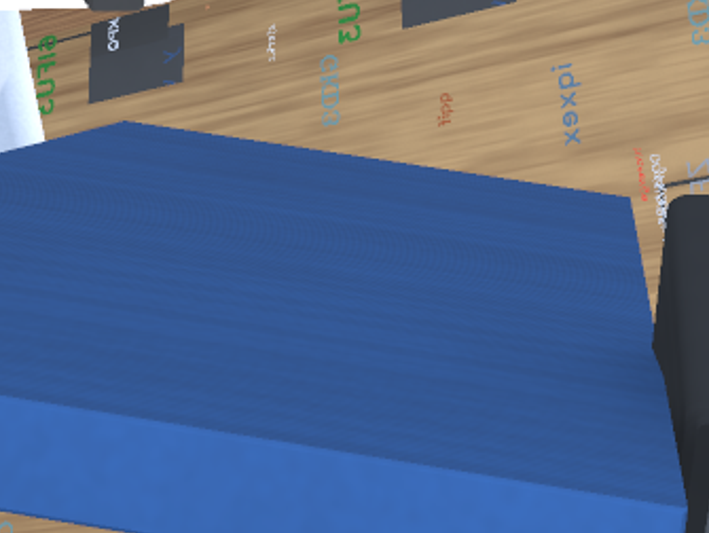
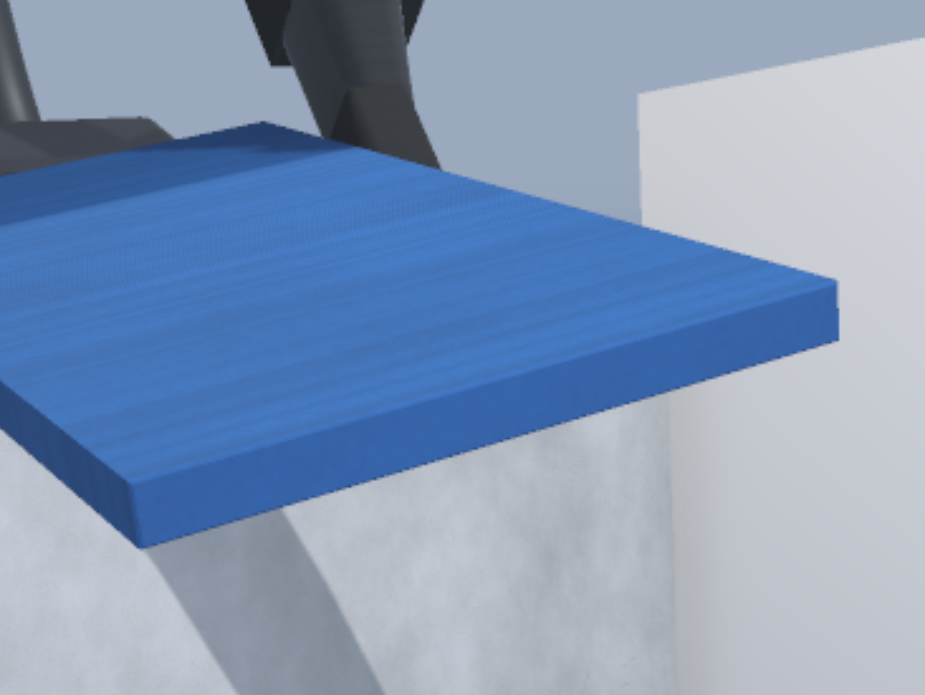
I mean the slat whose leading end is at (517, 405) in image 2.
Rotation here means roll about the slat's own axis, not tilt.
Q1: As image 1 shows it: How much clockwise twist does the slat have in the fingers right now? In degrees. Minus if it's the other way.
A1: 7
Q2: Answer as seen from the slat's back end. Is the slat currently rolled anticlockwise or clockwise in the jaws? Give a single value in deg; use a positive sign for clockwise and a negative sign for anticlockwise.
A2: 7
